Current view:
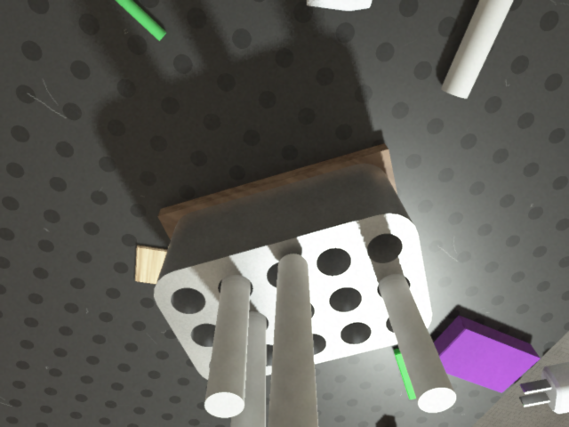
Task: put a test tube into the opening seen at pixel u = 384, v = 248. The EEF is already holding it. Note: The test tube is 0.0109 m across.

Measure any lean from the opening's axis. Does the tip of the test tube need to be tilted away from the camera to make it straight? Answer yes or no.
no
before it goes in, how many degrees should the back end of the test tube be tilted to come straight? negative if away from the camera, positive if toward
-7°
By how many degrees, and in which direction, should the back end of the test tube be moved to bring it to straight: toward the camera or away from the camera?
7°, away from the camera
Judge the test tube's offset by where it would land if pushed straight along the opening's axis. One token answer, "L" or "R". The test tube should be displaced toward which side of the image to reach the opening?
R
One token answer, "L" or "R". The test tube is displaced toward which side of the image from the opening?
L
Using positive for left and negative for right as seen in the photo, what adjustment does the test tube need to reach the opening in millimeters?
-33 mm
